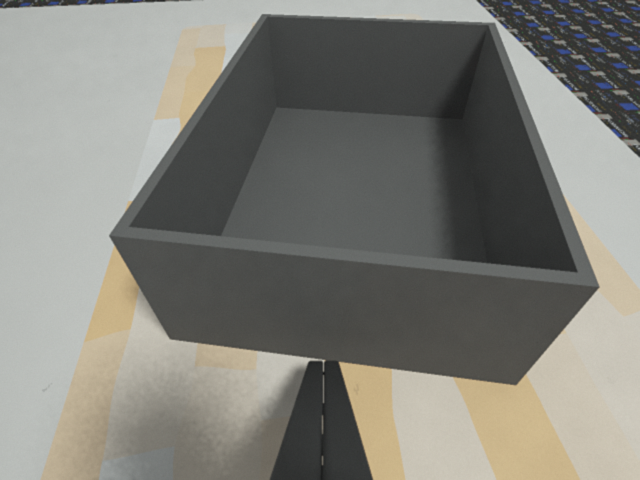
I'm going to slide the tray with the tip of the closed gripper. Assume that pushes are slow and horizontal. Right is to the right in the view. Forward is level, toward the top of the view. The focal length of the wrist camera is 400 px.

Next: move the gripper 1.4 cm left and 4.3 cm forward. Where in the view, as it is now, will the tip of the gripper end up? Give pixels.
(287, 264)

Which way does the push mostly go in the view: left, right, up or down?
up

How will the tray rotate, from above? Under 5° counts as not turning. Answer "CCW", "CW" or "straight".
CW
